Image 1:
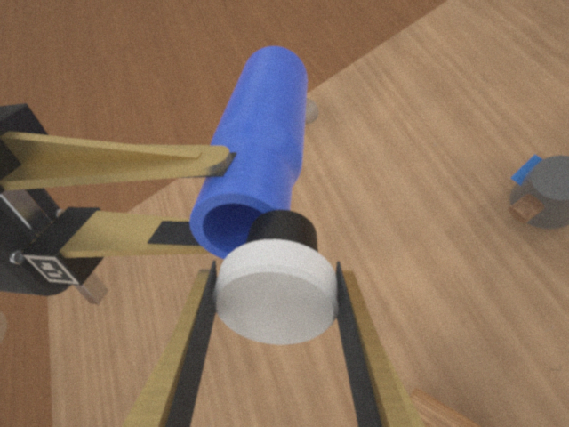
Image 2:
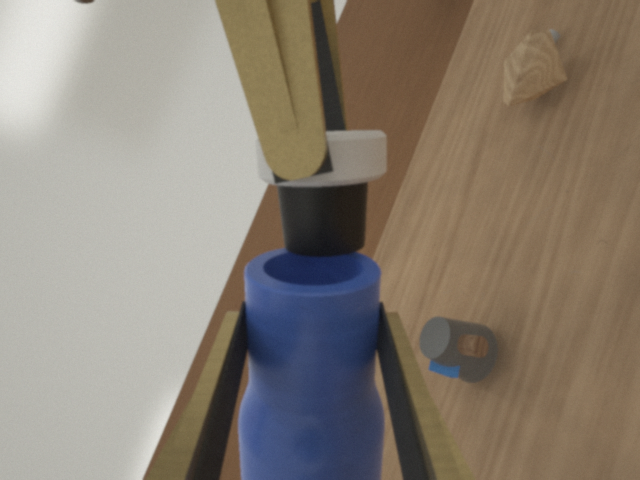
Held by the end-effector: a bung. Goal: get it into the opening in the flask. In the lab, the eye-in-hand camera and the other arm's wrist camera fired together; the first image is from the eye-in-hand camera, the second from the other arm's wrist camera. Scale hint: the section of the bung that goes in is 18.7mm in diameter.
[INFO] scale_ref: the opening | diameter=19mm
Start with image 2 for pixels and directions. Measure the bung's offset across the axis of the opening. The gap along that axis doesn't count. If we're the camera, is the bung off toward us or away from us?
away from us
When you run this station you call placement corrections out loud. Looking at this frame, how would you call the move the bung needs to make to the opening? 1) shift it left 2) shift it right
1
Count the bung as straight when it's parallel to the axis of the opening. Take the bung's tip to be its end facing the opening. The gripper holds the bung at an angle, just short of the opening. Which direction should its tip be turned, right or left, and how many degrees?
Left, 2.9 degrees
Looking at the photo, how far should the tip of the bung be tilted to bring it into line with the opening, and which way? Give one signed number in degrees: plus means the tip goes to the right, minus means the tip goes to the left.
-2.9°
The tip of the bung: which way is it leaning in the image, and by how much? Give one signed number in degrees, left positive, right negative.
-2.9°
